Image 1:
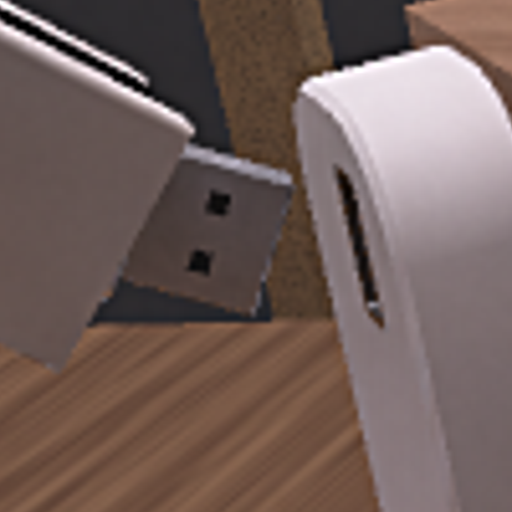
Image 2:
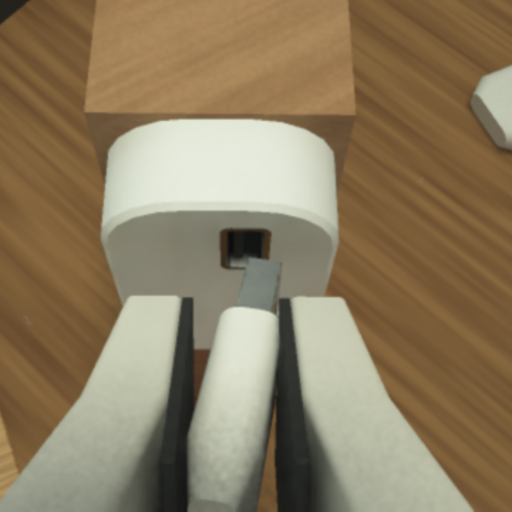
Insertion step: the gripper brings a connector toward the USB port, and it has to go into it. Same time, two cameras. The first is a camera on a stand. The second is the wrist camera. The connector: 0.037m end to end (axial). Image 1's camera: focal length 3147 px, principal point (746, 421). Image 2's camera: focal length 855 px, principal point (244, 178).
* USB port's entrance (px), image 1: (360, 247)
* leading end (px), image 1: (273, 245)
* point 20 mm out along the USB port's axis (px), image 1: (136, 309)
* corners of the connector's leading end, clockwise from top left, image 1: (291, 173), (295, 184), (254, 317), (251, 304)
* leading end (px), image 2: (262, 294)
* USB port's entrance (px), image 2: (245, 249)
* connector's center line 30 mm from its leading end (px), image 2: (223, 476)
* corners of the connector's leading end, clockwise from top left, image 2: (248, 256), (282, 260), (275, 330), (243, 325)
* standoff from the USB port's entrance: 7.7 mm
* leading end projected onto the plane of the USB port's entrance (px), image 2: (262, 241)
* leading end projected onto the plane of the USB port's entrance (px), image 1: (359, 221)

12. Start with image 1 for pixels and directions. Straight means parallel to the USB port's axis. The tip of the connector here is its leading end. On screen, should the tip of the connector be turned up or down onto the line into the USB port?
up

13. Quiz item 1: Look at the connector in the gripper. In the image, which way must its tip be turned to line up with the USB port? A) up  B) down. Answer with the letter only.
A

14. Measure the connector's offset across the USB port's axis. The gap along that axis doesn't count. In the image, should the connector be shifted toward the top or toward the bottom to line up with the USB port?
Toward the bottom

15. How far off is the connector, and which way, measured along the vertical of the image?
2.2 mm toward the top

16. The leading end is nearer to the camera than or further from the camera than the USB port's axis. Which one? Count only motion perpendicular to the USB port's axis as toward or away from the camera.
nearer

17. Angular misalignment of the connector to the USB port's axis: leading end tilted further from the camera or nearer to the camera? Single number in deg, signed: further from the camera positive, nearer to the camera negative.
-0.6

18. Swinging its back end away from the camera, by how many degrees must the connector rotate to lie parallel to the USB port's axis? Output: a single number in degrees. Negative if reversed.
-0.6
